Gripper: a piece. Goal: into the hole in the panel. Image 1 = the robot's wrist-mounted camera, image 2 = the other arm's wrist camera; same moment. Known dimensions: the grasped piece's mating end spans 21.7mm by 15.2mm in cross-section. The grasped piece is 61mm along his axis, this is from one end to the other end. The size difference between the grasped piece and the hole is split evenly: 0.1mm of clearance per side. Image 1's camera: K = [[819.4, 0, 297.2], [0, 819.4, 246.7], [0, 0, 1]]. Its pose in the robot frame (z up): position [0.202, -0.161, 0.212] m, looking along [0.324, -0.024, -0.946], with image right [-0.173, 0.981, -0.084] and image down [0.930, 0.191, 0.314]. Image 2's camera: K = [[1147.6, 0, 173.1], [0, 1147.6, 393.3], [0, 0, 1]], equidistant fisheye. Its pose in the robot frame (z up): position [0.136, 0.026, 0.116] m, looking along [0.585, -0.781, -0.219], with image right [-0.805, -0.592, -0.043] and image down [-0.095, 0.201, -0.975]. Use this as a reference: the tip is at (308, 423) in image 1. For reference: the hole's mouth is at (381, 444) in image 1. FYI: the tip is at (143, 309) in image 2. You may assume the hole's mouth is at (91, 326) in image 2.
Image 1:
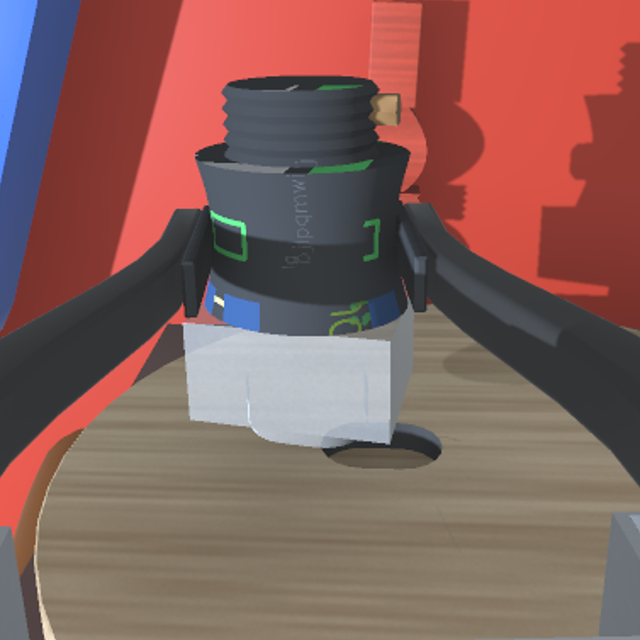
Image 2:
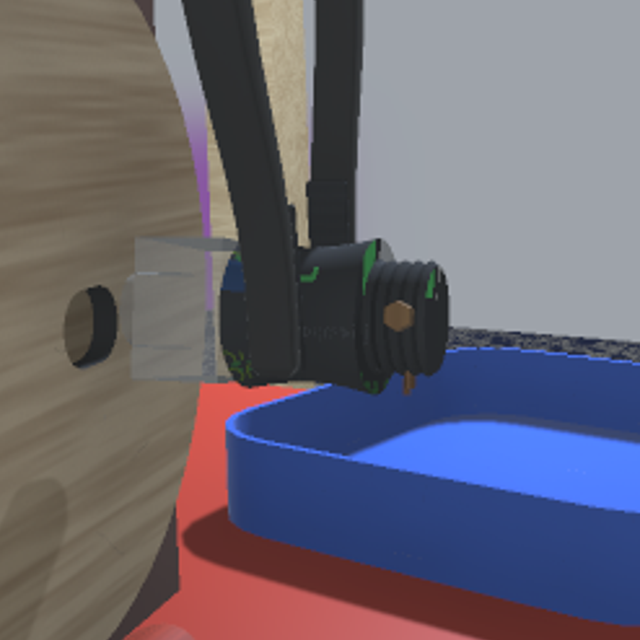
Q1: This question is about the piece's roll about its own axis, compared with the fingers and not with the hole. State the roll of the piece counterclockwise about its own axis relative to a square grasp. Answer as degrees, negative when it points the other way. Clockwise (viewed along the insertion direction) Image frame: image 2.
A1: -15
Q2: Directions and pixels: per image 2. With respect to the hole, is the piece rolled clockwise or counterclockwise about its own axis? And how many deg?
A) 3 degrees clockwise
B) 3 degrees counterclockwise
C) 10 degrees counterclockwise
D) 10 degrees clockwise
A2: D
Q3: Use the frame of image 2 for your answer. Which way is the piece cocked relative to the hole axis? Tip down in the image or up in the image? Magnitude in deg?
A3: 0 degrees
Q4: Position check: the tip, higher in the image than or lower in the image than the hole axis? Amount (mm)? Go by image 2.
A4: Higher, 3.7 mm
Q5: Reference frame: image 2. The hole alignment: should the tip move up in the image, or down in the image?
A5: Down
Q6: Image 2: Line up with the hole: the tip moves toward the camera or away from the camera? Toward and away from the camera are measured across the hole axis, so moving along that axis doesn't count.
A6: Toward
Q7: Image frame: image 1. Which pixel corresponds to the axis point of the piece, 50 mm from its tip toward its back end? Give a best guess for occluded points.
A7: (301, 150)
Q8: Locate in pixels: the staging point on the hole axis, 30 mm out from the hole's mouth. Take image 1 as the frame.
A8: (382, 291)
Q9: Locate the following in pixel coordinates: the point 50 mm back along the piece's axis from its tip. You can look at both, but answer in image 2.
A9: (381, 317)
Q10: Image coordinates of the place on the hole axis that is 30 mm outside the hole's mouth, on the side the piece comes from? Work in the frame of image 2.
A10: (233, 331)
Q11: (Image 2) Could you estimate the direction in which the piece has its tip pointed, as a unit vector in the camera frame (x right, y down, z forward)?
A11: [-0.91, -0.05, 0.42]
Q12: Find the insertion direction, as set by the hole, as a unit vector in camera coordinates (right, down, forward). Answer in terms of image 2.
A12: [-0.91, -0.05, 0.42]
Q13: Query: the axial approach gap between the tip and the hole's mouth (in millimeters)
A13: 4.8 mm
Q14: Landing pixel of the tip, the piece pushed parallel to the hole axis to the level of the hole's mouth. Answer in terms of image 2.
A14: (122, 309)
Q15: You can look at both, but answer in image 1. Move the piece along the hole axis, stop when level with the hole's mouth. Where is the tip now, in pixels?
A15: (308, 447)
